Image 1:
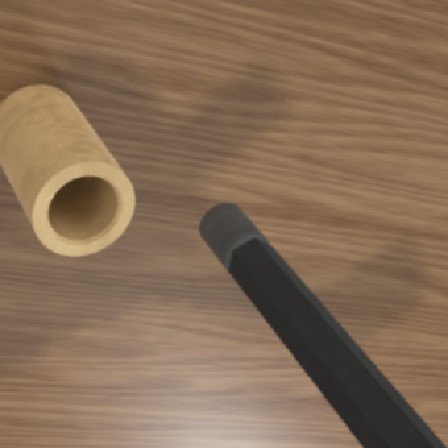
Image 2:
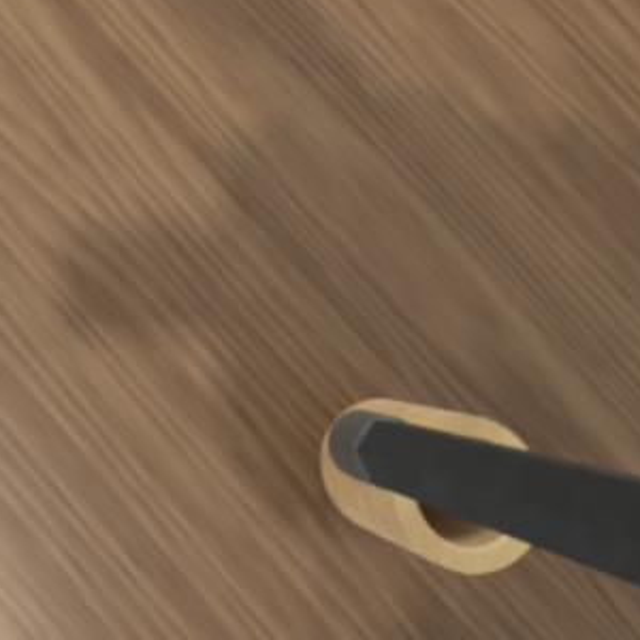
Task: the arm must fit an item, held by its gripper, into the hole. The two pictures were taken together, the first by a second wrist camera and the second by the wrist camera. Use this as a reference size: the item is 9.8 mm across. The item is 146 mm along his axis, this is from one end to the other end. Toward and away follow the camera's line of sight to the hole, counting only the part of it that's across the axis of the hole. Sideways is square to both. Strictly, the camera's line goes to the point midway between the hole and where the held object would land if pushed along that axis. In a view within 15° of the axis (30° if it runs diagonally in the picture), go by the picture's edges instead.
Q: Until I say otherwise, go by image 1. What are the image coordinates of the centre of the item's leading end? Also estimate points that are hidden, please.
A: (219, 220)

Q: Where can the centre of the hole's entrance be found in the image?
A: (84, 210)

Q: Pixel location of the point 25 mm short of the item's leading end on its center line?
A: (274, 288)

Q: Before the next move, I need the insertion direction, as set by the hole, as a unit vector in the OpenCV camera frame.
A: [-0.27, -0.60, 0.75]

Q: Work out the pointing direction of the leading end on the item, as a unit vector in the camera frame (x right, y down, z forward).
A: [-0.27, -0.60, 0.75]

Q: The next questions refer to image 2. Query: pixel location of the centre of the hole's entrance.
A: (468, 493)

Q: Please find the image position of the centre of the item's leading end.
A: (359, 444)

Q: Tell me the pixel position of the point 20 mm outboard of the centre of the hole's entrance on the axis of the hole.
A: (520, 510)

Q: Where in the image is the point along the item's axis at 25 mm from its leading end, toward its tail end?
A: (417, 461)

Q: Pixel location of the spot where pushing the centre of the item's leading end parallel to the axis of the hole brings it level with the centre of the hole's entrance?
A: (324, 433)

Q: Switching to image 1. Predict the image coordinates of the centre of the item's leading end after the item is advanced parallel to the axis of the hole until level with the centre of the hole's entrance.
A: (185, 179)

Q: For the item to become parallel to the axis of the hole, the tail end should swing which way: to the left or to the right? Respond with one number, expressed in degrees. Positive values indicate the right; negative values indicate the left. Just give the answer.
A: 0

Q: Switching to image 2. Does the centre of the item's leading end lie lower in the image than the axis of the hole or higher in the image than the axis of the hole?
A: higher

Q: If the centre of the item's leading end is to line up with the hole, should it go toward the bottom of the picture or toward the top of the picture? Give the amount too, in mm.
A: 2.0 mm down

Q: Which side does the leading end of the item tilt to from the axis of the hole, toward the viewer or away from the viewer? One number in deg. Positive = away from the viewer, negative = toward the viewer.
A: 0
